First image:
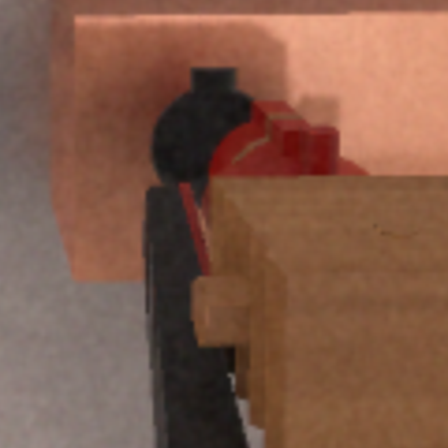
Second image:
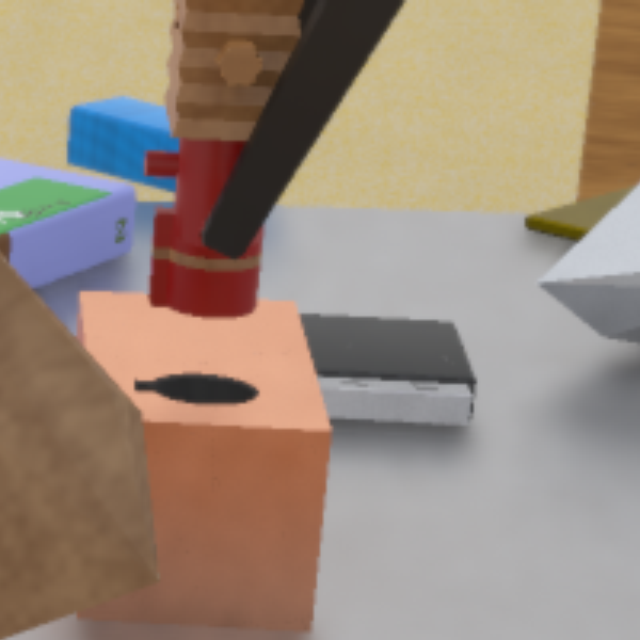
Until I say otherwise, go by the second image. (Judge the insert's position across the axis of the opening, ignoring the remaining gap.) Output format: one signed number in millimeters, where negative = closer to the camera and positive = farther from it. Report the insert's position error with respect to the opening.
3.8
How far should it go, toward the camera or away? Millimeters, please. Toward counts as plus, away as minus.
+3.8 mm
